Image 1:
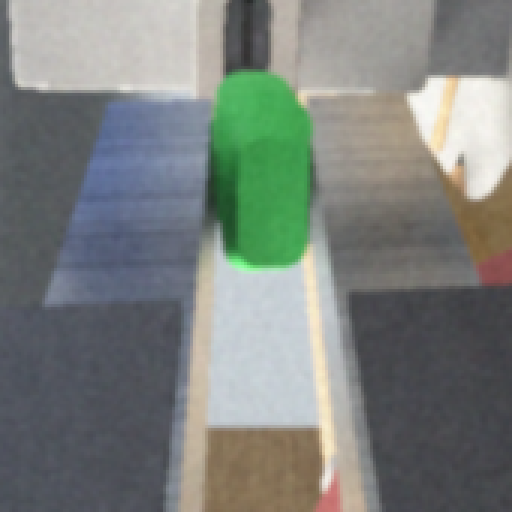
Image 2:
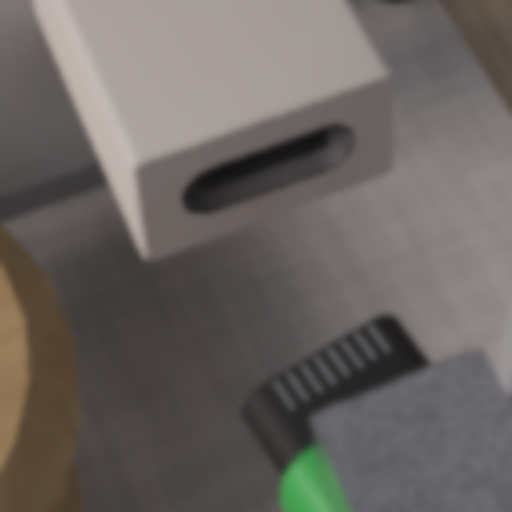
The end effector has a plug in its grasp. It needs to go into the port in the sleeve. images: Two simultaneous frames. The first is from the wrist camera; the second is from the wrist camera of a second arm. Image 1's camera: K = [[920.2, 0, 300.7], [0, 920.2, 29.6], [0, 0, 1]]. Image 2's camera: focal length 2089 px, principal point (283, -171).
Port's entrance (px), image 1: (247, 45)
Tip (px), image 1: (246, 129)
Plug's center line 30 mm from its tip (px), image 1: (269, 193)
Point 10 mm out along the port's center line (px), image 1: (247, 66)
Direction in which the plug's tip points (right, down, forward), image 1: [-0.15, -0.15, 0.98]
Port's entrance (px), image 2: (269, 169)
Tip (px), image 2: (318, 364)
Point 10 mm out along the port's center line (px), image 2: (304, 238)
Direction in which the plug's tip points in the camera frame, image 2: [-0.54, -0.63, 0.55]
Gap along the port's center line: 24.8 mm
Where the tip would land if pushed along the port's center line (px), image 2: (229, 183)
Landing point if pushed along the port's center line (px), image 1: (246, 70)

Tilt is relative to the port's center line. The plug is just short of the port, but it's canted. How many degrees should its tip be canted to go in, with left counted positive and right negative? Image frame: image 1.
-5°

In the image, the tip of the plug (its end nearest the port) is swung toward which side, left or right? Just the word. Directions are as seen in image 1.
left

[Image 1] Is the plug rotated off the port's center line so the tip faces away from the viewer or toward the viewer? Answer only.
Away

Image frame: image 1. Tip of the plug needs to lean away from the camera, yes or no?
No

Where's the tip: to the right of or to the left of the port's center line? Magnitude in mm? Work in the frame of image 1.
Left, 0.2 mm

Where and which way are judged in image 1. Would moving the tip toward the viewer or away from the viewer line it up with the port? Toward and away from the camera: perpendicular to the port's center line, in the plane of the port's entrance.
Toward

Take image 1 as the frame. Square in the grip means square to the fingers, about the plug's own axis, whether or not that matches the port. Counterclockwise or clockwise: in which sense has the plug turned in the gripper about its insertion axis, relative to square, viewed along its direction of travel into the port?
Clockwise
